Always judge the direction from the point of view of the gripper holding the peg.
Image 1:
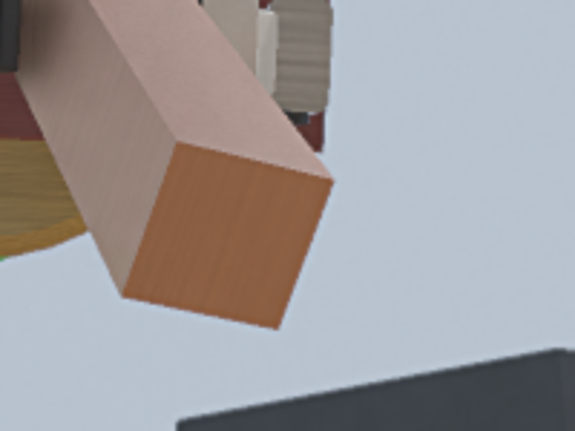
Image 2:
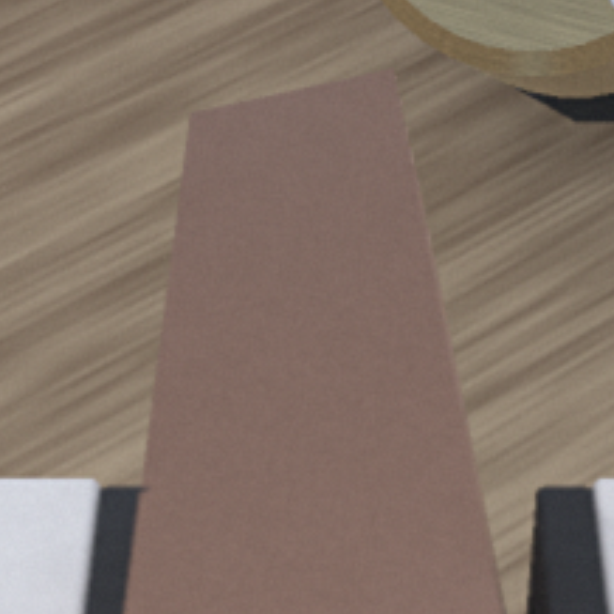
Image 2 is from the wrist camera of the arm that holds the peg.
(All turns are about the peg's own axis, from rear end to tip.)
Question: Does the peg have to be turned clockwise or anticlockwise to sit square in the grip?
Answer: clockwise
